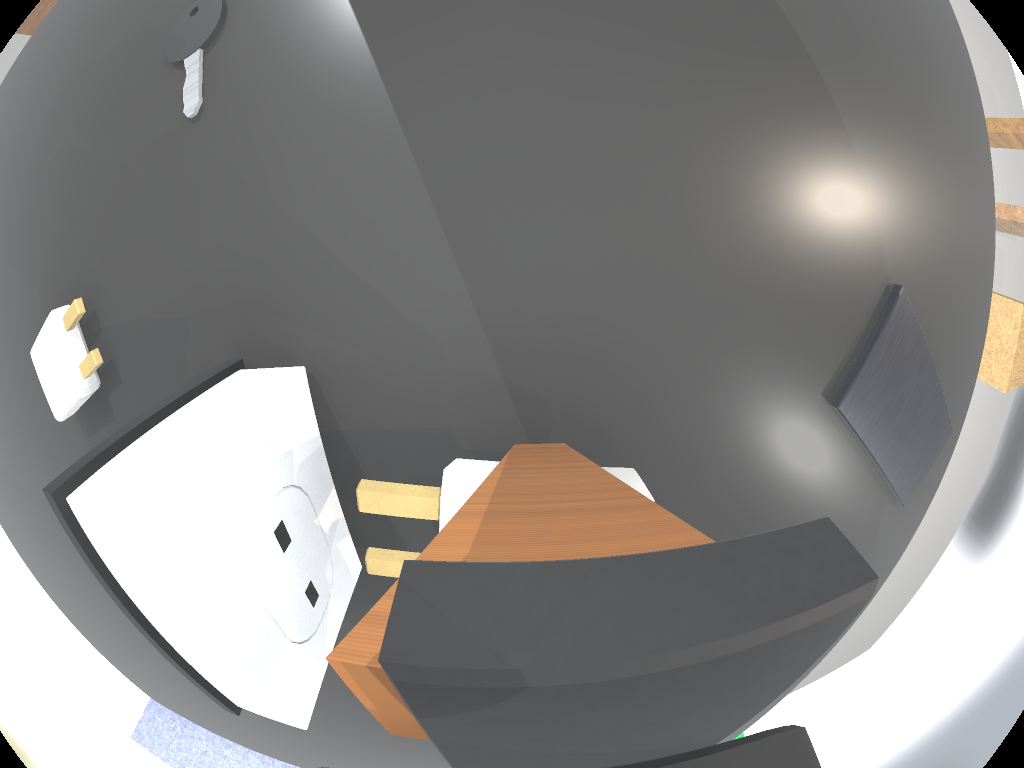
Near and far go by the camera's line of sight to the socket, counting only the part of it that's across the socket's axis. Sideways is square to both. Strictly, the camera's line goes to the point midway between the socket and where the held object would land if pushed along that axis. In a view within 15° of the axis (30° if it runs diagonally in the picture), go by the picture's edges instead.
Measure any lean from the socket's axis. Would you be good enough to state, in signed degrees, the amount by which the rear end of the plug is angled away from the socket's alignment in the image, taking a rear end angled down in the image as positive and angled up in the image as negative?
+3°

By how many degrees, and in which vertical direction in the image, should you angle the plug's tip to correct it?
3° down

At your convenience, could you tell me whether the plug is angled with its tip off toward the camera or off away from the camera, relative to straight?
Toward

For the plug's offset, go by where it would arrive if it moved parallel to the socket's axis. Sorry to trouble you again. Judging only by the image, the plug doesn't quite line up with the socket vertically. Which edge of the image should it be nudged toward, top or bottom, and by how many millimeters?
Bottom, 11 mm
